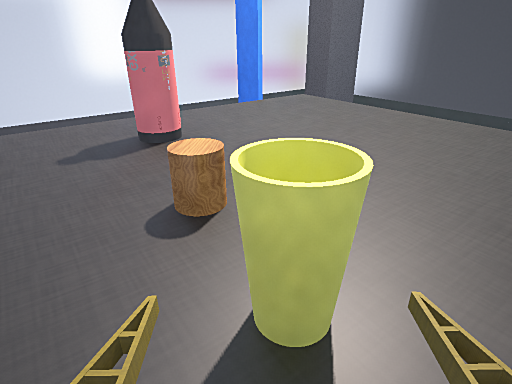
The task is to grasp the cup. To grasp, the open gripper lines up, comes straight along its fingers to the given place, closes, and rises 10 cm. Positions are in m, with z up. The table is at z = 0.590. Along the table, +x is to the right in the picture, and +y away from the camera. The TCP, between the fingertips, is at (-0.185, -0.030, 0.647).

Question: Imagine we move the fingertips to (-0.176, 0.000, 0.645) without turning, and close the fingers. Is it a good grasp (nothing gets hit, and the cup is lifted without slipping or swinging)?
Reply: No
